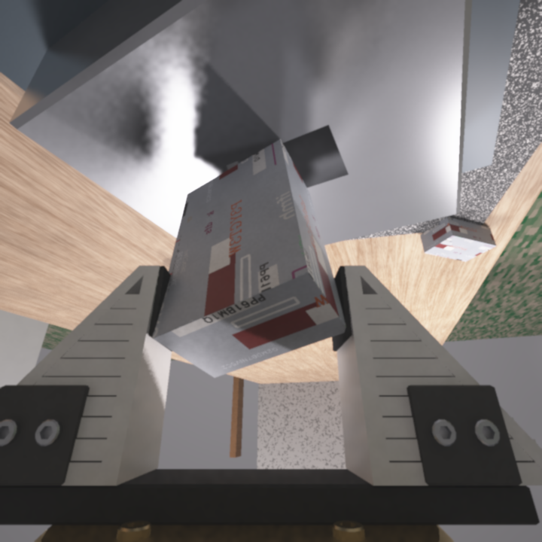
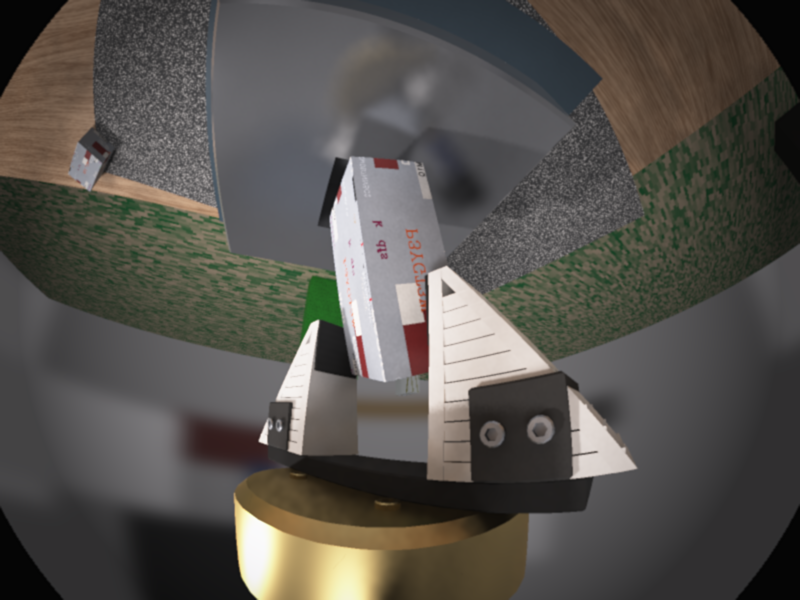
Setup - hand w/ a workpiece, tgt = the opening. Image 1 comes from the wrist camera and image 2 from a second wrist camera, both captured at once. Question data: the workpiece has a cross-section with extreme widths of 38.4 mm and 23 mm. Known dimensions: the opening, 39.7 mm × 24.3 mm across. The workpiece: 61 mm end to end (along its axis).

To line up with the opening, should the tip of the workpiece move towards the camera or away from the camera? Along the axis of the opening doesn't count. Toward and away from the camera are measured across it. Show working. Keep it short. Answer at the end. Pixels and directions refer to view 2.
View 2: tip at (370, 192), opening at (354, 202)
View 1: tip at (249, 193), opening at (286, 170)
Let g be the gap along the axis, d the offset away from view 2's camera, and s the offset to the right in view 2
s ≈ 5.6 mm
In view 2 it looks -4.3 mm out along the axis: 0.7 g + 0.71 d - 0.02 s = -4.3
In view 1 it looks 7.2 mm out along the axis: 0.73 g - 0.39 d - 0.57 s = 7.2
Solving: g = 7.3 mm, d = -13.1 mm
Answer: Away
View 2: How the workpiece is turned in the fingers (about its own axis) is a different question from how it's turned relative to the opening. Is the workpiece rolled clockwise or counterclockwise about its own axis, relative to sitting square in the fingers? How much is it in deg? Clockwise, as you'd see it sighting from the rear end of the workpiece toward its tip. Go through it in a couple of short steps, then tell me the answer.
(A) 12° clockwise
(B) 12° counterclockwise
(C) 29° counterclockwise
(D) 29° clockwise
Across its tip, its midline runs from (338, 191) to (399, 193)
Square in the fingers, that would run from (345, 182) to (391, 200)
So it's rolled about 29° counterclockwise
Answer: C
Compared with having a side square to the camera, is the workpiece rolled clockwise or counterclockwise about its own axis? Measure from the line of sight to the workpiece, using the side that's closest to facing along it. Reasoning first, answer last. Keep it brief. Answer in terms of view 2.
Across its tip, its midline runs from (338, 191) to (399, 193)
Square to the camera, that would run from (338, 197) to (402, 187)
So it's rolled about 21° clockwise
Answer: Clockwise
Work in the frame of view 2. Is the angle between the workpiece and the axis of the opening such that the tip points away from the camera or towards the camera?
Towards
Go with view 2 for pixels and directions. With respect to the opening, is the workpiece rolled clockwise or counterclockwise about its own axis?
Counterclockwise
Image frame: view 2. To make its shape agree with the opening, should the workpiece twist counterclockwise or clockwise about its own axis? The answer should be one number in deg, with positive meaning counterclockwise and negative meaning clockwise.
-2
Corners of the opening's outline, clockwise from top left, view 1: (222, 167), (328, 124), (348, 174), (255, 204)
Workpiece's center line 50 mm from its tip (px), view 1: (251, 296)
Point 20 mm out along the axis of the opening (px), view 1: (287, 215)
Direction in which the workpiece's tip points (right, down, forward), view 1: [-0.06, -0.70, 0.71]
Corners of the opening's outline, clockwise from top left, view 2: (335, 156), (400, 174), (368, 236), (317, 225)
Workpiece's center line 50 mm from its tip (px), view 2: (394, 334)
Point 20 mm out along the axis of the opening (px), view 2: (348, 240)
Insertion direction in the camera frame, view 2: [0.00, -0.90, 0.43]
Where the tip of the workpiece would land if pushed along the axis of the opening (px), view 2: (371, 179)
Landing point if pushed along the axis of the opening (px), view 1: (249, 177)
